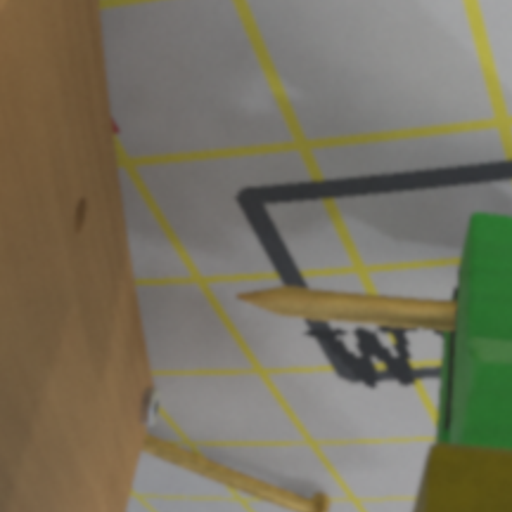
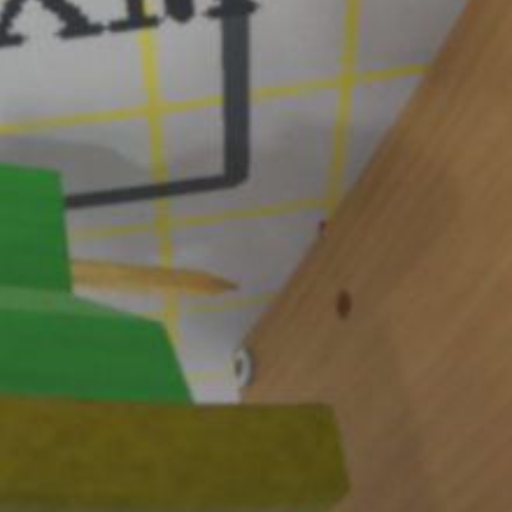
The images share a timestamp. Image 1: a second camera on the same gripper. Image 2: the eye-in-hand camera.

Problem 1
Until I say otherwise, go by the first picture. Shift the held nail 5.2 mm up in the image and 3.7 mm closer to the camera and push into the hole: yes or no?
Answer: No. Tilt the held nail's tail end 3° down in the image, pivoting on its tip. Then make that move, and slide it straight in.

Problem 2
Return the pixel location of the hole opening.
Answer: (80, 215)

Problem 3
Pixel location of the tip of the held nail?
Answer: (236, 295)

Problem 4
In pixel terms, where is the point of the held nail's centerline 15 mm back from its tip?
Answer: (381, 310)

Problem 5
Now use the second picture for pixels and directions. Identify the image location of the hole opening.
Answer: (343, 305)

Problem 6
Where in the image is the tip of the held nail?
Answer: (239, 287)

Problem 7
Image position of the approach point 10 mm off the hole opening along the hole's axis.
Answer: (270, 303)

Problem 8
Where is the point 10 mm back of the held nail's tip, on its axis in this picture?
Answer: (152, 280)

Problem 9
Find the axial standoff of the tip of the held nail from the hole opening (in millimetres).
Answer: 16.7

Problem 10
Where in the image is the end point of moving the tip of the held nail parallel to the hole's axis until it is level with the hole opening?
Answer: (369, 291)

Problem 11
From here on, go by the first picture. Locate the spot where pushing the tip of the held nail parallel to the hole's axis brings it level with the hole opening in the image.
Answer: (81, 266)

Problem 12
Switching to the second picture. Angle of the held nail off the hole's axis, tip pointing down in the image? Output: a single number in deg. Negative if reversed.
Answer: +1
